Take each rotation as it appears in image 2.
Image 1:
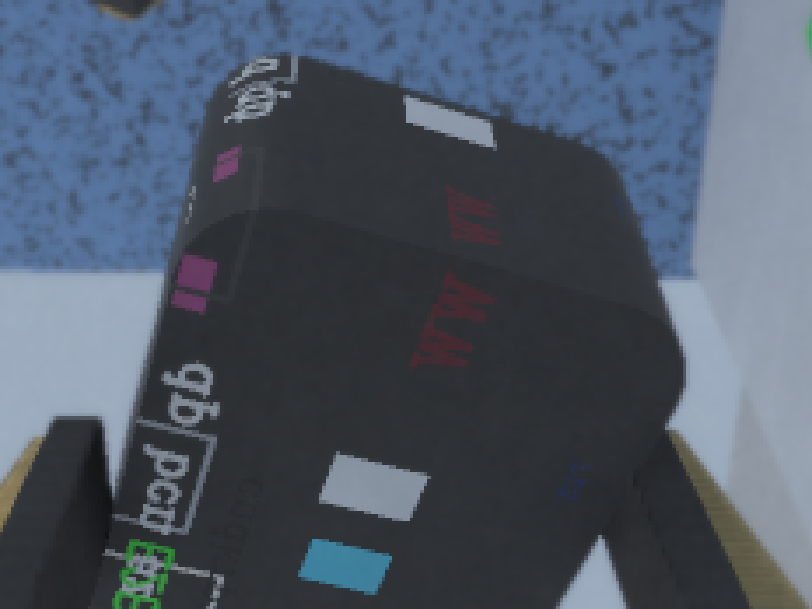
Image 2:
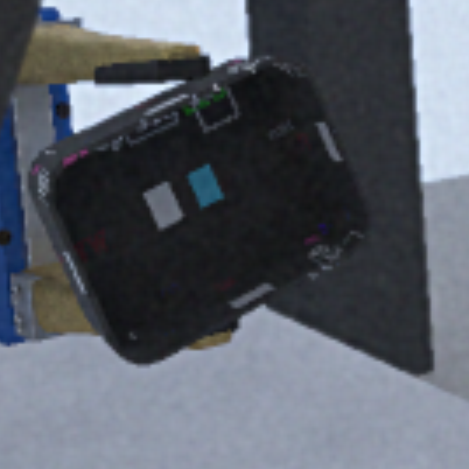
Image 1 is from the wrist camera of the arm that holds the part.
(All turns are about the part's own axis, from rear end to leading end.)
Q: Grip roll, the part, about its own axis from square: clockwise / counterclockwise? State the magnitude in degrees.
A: counterclockwise, 18.0°
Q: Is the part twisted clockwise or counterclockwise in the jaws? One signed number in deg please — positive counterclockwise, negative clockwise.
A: 18.0
